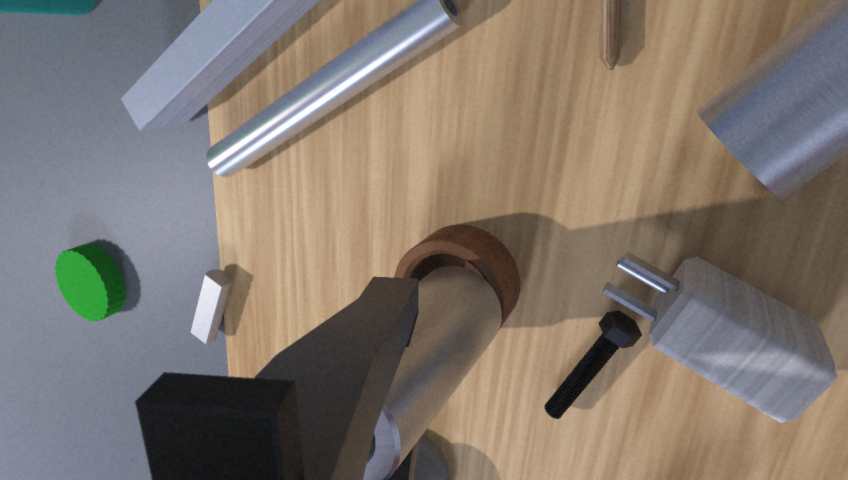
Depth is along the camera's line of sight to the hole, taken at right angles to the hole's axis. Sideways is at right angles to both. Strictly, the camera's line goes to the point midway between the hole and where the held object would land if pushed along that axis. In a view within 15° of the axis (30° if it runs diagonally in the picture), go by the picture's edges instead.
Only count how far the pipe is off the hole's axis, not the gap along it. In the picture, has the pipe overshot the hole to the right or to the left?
It has overshot to the right.

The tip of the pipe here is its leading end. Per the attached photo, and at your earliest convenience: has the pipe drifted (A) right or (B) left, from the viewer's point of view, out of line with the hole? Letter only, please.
A

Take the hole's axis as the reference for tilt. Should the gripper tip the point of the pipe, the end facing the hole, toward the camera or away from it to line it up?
Toward the camera

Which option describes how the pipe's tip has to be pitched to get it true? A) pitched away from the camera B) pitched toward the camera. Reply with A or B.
B
